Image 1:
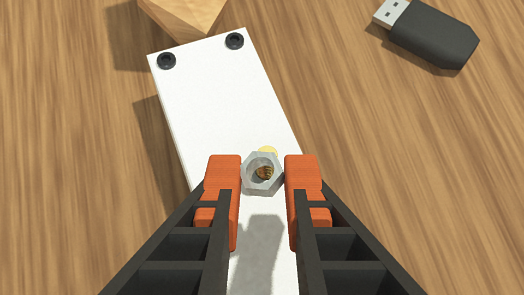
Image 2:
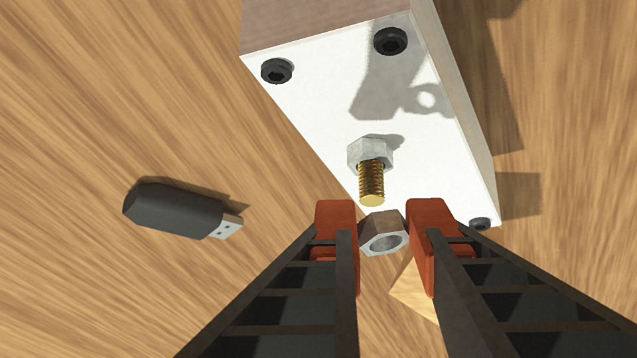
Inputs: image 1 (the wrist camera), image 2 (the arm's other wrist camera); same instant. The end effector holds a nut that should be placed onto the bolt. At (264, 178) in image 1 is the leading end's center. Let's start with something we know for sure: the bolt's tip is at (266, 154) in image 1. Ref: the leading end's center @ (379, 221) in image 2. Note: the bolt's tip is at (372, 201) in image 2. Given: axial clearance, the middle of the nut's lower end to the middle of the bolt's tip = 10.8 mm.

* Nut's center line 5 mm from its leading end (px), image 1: (260, 170)
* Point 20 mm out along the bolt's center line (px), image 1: (267, 115)
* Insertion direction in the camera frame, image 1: [0.00, 0.47, 0.88]
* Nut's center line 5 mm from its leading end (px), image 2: (385, 243)
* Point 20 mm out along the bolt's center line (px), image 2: (375, 285)
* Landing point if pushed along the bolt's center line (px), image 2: (376, 174)
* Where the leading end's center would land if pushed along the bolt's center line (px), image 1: (264, 196)
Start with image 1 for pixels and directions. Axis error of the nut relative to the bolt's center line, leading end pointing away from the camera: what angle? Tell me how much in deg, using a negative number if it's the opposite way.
2
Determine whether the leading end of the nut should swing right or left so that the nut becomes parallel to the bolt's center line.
Left
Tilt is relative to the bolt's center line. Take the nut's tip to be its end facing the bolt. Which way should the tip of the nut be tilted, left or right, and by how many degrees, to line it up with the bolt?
Left, 13 degrees
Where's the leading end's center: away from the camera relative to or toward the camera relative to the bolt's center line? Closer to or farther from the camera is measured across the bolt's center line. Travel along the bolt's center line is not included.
Toward
